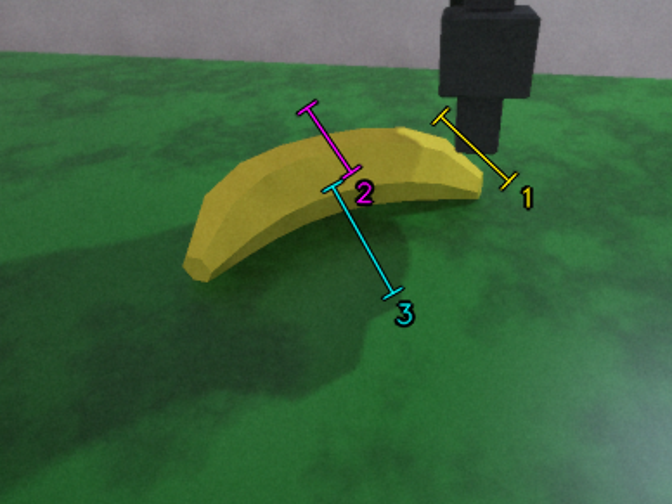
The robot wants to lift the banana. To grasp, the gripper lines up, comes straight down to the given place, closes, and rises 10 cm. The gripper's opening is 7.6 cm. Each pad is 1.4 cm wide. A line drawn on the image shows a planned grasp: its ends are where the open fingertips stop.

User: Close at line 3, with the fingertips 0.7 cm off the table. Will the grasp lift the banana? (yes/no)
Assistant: no
